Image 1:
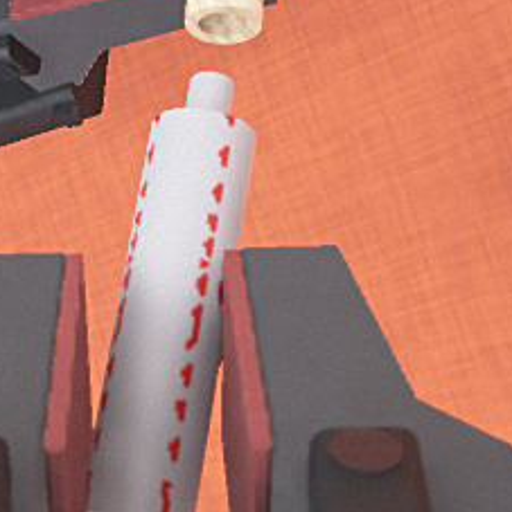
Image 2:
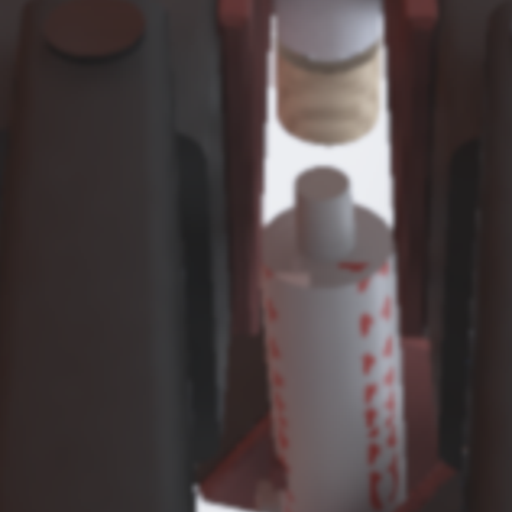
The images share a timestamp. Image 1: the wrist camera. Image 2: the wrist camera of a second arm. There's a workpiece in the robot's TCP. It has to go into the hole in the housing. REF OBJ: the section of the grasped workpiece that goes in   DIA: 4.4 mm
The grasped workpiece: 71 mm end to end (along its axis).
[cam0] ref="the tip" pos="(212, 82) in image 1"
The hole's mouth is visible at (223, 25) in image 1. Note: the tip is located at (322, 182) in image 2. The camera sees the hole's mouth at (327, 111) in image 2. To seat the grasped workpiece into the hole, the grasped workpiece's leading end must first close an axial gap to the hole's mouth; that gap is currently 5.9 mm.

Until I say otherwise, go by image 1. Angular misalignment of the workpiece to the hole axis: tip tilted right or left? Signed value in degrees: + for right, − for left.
5.6
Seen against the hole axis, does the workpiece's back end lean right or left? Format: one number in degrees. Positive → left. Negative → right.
5.6
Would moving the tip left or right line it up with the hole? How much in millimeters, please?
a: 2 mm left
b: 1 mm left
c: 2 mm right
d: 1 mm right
d
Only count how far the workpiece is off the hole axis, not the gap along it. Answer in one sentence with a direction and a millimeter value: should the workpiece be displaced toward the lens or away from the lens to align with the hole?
It should be displaced 1 mm toward the lens.
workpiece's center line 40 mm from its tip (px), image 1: (143, 476)
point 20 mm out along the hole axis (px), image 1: (211, 211)
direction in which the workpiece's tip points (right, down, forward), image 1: [0.19, -0.94, 0.27]
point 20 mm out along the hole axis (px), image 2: (327, 308)
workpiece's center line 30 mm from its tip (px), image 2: (341, 480)
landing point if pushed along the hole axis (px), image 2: (321, 120)
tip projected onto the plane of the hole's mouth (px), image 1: (216, 29)
